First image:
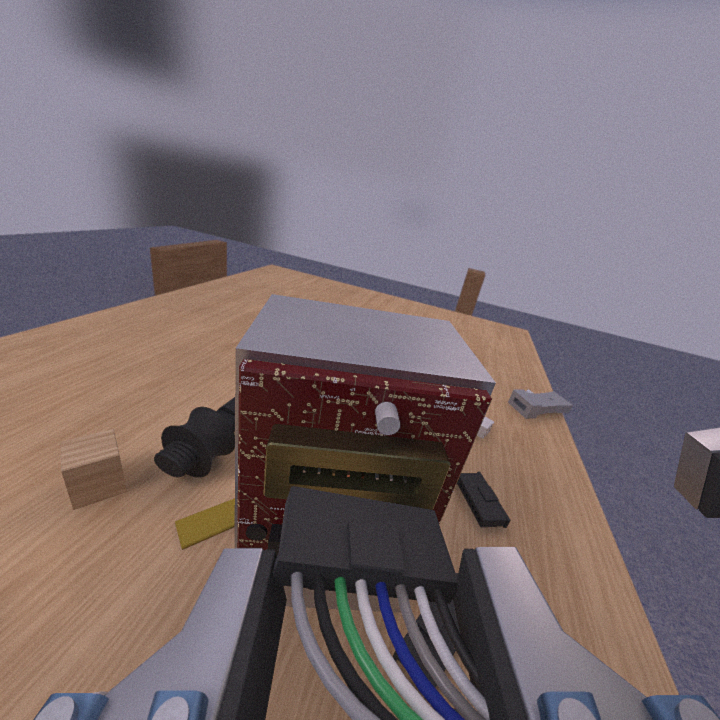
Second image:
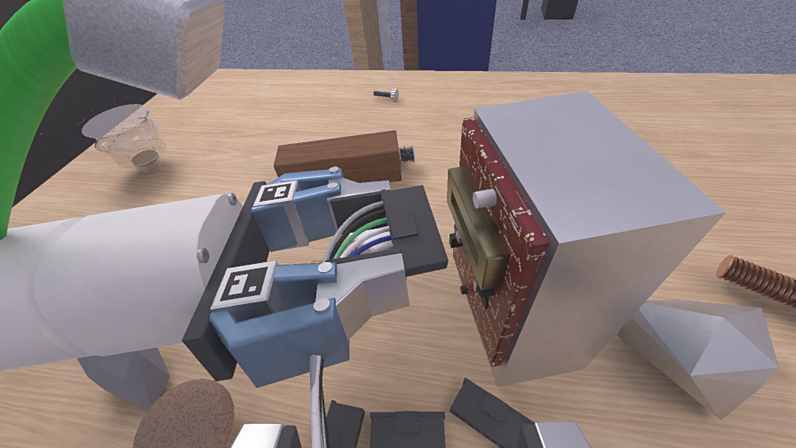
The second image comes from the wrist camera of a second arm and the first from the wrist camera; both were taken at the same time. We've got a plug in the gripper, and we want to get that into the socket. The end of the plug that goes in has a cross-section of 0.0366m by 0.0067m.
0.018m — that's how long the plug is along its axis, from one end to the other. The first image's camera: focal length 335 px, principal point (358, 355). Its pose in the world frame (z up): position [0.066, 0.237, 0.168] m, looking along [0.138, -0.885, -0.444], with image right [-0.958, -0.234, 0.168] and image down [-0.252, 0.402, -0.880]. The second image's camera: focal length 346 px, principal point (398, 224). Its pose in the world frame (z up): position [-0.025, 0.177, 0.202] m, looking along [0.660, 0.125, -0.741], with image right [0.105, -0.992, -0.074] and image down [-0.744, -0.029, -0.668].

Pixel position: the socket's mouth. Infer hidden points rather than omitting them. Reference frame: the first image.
(355, 480)
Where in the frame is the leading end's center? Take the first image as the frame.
(362, 507)
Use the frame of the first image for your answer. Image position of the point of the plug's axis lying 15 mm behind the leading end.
(369, 569)
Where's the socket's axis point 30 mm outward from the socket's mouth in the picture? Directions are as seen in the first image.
(359, 597)
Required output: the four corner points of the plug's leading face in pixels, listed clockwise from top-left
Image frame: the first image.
(291, 484), (435, 509), (424, 527), (284, 504)
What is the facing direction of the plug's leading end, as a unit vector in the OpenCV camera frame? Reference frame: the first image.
[-0.08, -0.44, 0.90]
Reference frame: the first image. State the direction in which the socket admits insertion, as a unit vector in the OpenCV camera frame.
[-0.03, -0.46, 0.89]
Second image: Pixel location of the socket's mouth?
(463, 225)
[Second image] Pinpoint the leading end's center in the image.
(434, 224)
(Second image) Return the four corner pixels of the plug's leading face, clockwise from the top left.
(422, 184), (448, 260), (447, 269), (422, 194)
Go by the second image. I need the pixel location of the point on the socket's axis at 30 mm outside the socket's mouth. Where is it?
(390, 238)
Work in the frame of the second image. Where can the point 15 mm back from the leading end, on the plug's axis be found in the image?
(397, 231)
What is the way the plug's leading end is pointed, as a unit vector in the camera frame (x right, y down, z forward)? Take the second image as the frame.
[0.98, -0.19, 0.11]
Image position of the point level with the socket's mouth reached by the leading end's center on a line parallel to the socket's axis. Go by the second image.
(464, 219)
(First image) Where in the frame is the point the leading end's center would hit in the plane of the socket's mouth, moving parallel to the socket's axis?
(360, 469)
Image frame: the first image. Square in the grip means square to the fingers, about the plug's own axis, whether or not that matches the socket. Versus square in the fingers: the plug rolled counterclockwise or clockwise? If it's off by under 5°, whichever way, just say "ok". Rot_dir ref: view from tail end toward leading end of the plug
Clockwise
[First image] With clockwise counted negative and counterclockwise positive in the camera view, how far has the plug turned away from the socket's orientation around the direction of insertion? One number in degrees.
-9°
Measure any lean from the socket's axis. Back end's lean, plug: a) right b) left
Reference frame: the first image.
a
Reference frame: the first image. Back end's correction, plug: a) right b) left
b
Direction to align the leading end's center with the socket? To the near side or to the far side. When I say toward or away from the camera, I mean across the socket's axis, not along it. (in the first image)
Far side
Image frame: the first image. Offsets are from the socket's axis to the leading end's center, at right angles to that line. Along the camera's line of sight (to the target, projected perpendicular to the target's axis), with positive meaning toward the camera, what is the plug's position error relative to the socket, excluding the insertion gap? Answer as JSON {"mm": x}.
{"mm": 4.3}
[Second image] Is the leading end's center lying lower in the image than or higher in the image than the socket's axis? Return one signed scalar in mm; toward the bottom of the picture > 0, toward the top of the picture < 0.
-2.5
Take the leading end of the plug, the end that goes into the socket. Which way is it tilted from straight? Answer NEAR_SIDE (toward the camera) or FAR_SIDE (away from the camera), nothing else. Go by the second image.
FAR_SIDE
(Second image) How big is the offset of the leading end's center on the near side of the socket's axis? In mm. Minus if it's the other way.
3.8
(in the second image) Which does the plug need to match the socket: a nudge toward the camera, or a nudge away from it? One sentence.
It needs a nudge away from the camera.
